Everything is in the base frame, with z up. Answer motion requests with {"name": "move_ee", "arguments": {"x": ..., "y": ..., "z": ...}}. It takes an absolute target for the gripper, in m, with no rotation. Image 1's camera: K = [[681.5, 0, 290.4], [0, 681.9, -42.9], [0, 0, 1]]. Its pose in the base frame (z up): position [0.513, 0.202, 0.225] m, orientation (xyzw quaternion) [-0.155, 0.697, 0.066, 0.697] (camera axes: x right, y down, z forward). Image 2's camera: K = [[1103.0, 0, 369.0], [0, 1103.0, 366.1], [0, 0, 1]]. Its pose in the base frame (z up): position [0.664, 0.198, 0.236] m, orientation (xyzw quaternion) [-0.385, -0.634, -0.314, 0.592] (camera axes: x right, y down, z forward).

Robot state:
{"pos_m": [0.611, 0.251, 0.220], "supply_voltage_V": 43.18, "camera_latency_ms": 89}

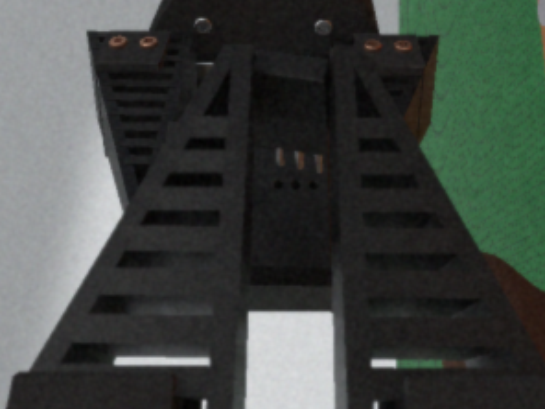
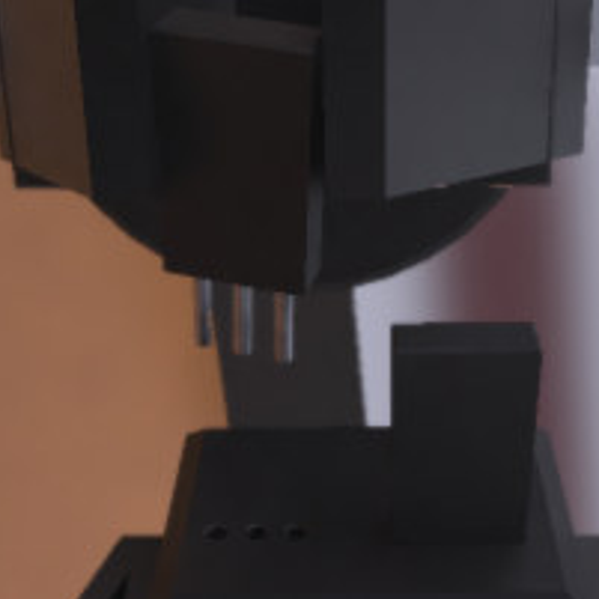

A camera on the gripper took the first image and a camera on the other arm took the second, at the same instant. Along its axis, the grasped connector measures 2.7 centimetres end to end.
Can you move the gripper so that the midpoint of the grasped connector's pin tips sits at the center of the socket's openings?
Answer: {"name": "move_ee", "arguments": {"x": 0.622, "y": 0.263, "z": 0.219}}
